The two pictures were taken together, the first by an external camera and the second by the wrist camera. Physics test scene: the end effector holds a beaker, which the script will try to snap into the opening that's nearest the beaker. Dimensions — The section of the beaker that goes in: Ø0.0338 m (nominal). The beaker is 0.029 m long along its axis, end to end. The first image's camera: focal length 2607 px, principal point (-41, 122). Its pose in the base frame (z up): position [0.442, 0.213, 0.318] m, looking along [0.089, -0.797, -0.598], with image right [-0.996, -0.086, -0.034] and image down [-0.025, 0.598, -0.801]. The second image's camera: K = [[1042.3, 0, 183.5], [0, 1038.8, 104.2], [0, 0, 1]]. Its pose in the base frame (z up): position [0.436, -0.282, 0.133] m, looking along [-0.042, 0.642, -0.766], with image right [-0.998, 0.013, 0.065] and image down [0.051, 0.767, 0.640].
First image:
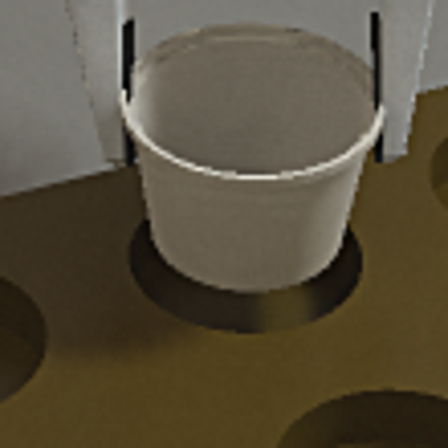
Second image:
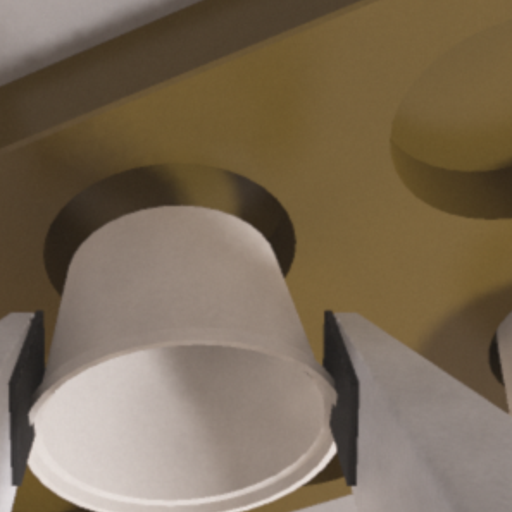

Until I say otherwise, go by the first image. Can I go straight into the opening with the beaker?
Yes. It's lined up and straight, so push it straight in.
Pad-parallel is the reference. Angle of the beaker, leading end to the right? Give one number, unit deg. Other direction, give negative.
-4
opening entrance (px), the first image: (245, 256)
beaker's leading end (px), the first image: (246, 229)
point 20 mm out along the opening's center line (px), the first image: (248, 168)
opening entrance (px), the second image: (170, 255)
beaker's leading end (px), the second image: (172, 279)
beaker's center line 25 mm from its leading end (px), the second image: (182, 413)
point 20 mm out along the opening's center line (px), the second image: (177, 353)
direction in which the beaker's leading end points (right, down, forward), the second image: [-0.06, -0.64, 0.76]
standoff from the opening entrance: 5.7 mm
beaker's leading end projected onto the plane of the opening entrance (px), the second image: (170, 252)
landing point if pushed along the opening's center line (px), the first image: (245, 254)
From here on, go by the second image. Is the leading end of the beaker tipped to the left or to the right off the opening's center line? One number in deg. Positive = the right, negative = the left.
0
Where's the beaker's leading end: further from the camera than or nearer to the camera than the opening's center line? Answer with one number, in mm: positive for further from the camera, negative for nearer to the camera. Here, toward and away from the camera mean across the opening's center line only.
-0.6
